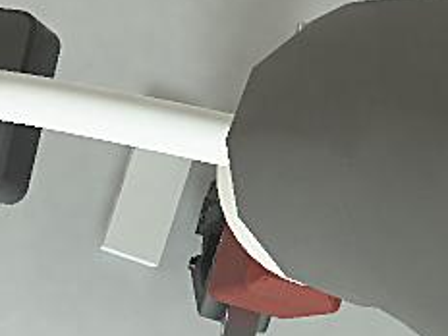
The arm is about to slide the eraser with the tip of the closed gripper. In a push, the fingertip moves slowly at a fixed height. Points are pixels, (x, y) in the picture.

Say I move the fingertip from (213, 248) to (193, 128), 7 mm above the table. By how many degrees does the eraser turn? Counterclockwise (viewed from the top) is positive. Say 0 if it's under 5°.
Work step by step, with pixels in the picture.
In the picture, it goes mostly up.
The center of mass is at (150, 188).
The push's line passes right of the center of mass.
Pushing up, right of the center of mass, turns it counterclockwise.
Answer: 17
